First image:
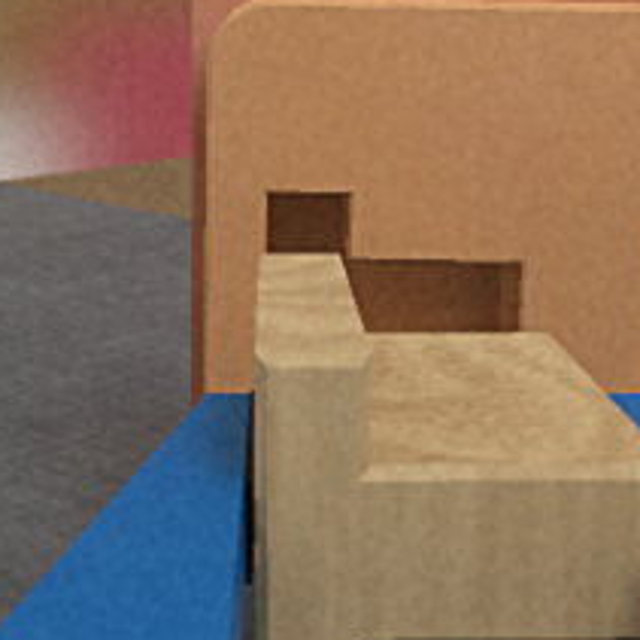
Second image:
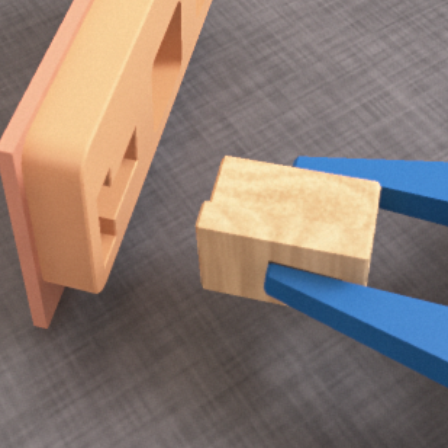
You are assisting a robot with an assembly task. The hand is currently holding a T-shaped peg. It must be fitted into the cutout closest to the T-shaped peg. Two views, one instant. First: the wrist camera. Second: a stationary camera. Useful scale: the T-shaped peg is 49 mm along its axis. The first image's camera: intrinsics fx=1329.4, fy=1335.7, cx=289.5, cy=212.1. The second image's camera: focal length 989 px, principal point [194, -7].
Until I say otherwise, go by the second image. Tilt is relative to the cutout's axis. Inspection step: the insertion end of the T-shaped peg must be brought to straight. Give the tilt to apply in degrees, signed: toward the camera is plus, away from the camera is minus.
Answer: 2.3°
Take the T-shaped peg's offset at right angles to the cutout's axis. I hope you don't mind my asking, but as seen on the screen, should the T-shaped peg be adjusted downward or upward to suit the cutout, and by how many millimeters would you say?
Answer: Upward, 1.2 mm
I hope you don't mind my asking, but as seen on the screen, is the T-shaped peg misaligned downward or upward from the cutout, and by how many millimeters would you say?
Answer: Downward, 1.2 mm
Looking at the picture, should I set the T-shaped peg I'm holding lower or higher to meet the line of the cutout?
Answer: higher
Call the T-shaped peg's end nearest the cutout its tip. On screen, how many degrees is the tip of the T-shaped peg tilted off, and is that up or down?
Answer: 2.1°, down
